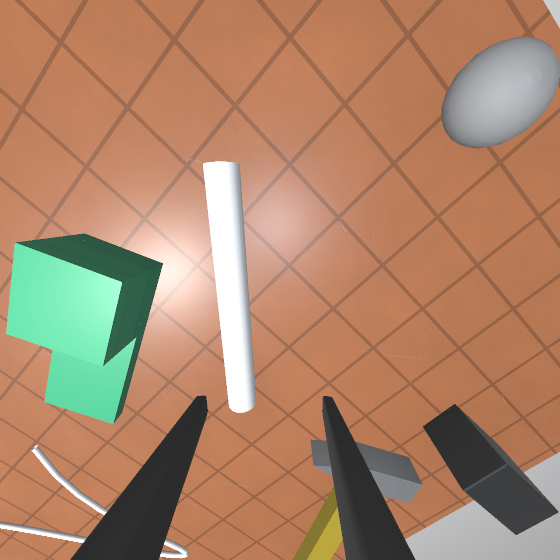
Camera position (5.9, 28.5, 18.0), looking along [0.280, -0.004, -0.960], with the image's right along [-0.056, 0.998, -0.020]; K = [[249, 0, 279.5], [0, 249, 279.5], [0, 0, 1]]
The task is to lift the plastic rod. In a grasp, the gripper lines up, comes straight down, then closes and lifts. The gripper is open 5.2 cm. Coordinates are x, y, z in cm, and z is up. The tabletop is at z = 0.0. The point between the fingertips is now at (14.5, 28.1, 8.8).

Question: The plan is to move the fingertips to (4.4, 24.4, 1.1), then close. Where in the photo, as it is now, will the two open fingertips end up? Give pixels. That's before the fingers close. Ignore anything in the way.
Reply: (181, 178) and (262, 177)

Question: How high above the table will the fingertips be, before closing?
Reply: 1.1 cm

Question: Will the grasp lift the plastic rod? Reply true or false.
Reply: true

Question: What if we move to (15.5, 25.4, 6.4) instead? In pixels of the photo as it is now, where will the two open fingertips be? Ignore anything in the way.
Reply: (170, 383) and (264, 383)

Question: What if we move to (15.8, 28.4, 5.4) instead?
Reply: (228, 379) and (316, 379)

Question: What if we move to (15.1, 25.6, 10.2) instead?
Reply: (134, 439) and (262, 440)

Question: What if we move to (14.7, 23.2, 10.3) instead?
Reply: (72, 430) and (201, 431)

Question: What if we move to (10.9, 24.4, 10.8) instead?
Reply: (76, 356) and (229, 356)

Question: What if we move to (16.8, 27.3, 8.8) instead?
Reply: (190, 443) and (299, 444)

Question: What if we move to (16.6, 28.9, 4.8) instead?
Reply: (238, 384) and (321, 384)
